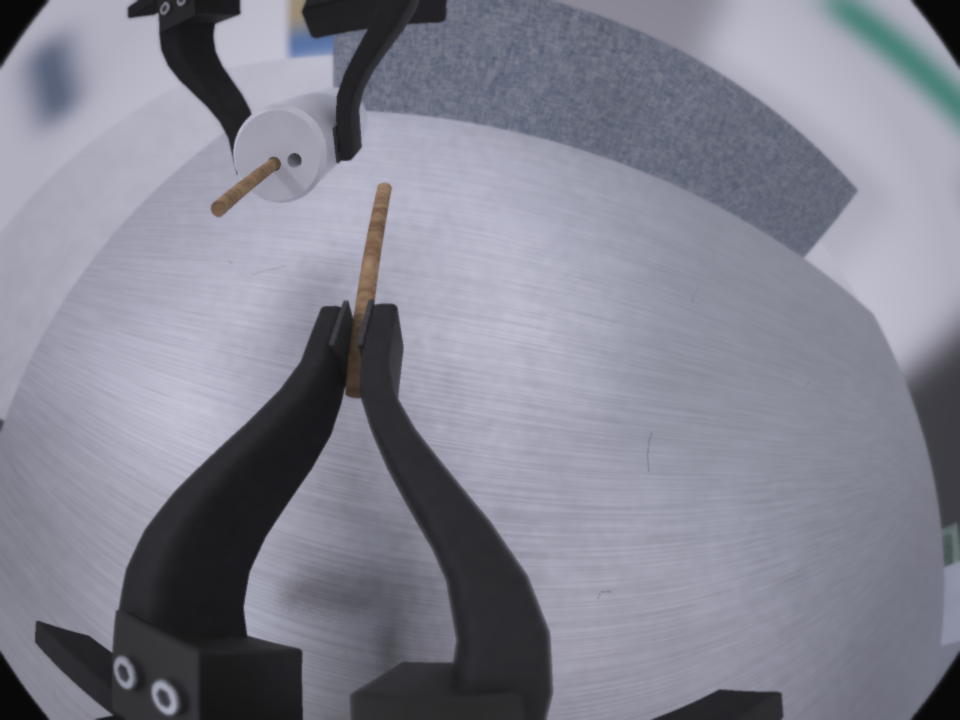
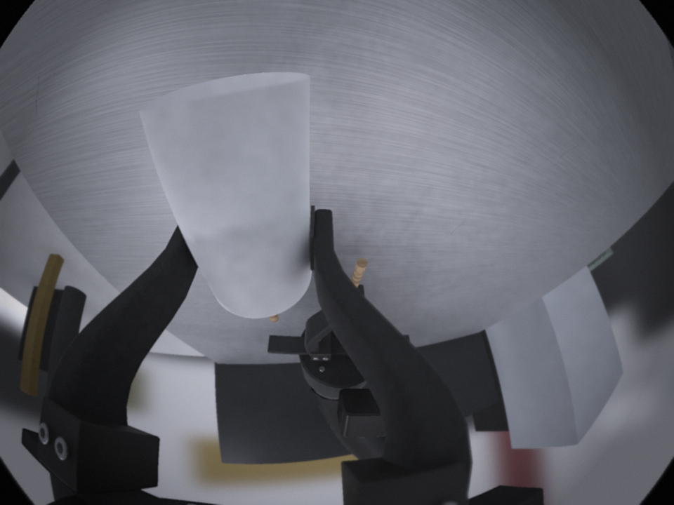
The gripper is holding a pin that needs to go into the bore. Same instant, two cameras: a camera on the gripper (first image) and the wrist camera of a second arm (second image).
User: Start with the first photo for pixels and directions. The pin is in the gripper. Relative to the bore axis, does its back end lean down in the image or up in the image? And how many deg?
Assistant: Down, 18 deg
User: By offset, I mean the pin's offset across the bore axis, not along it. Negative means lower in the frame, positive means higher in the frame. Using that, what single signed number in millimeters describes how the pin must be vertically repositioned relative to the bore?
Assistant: +12.8 mm
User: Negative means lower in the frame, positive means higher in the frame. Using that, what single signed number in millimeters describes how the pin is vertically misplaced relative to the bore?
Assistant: -12.8 mm
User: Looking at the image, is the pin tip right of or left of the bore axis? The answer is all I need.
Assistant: Right
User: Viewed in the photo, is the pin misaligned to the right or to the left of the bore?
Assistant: Right
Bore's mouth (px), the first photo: (294, 160)
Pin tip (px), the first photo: (384, 188)
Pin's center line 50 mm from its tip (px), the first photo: (362, 322)
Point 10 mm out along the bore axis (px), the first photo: (282, 169)
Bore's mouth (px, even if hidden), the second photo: (280, 270)
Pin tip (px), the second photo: (362, 262)
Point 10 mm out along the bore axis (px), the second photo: (283, 286)
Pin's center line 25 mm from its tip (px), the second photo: (355, 281)
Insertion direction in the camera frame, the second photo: [0.06, -0.68, -0.73]
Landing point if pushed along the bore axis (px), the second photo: (364, 250)
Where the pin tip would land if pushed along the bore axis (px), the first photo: (388, 180)
